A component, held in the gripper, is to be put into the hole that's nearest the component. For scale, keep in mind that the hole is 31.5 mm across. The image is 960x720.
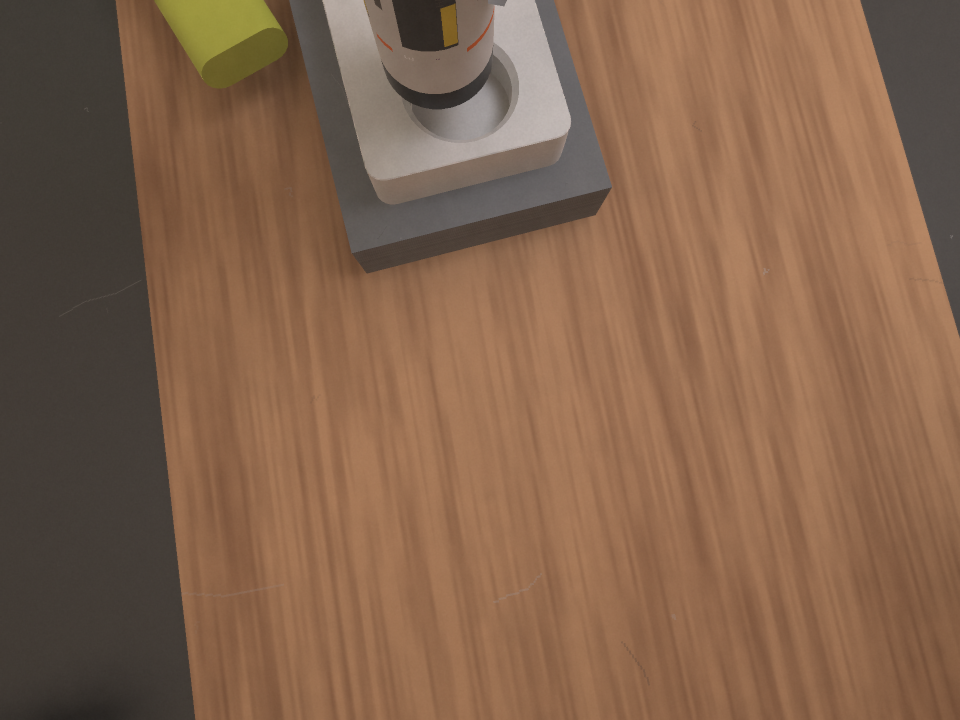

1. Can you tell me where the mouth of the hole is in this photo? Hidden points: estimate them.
[460, 86]
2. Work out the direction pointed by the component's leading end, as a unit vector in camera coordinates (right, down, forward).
[0.00, 0.09, 1.00]
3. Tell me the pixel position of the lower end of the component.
[438, 61]
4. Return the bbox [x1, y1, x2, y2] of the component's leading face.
[391, 17, 485, 106]
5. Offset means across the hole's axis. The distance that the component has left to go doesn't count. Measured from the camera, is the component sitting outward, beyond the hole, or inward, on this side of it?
Outward
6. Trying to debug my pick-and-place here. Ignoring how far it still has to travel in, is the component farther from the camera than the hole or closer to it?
Farther
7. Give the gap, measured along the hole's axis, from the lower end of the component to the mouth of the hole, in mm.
10 mm
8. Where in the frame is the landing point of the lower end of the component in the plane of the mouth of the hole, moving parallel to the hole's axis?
[440, 84]
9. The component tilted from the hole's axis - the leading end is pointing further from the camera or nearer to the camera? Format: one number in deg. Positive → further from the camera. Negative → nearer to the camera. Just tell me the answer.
+2
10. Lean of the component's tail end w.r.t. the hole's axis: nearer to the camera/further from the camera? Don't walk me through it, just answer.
Nearer
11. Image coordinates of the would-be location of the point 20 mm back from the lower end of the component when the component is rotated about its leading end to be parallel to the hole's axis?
[432, 3]
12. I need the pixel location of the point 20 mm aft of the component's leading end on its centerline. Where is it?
[431, 5]
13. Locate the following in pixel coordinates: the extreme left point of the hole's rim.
[407, 90]
